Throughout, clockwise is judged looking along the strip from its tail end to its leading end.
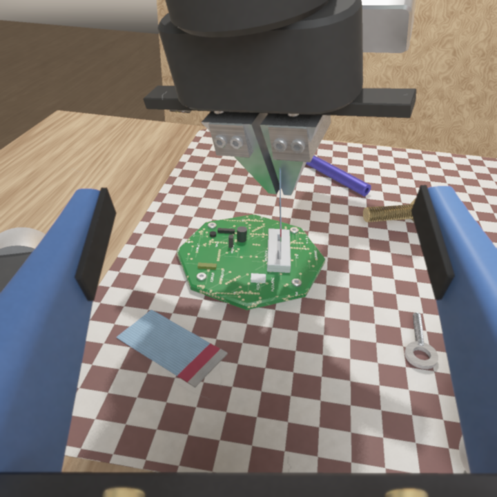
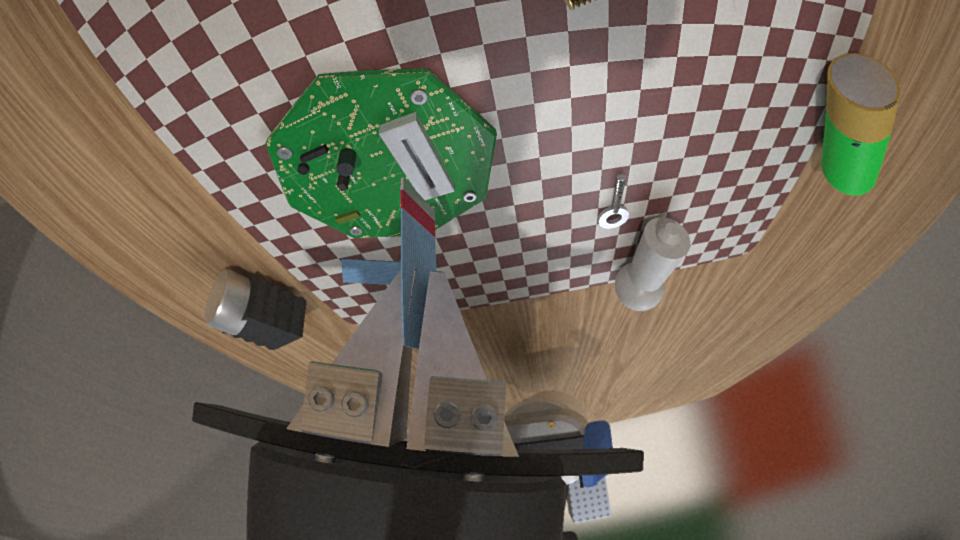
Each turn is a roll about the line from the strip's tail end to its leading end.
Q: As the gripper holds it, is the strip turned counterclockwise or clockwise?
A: Counterclockwise
